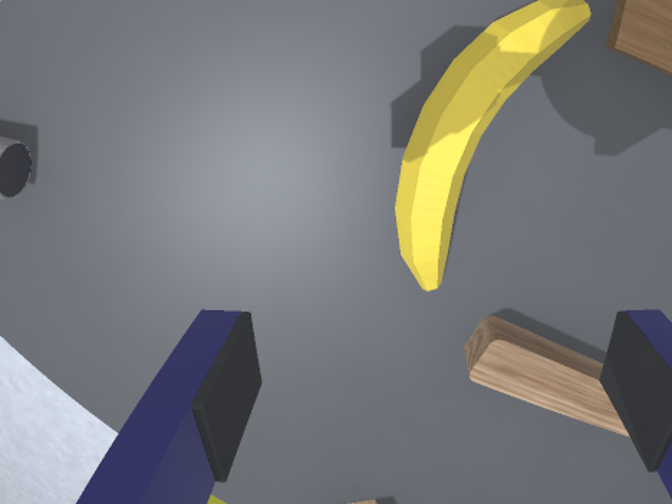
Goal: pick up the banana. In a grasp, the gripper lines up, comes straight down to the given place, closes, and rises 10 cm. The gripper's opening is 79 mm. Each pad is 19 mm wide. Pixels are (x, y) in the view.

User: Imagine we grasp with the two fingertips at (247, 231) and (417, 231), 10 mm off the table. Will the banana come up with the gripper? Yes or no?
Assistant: No
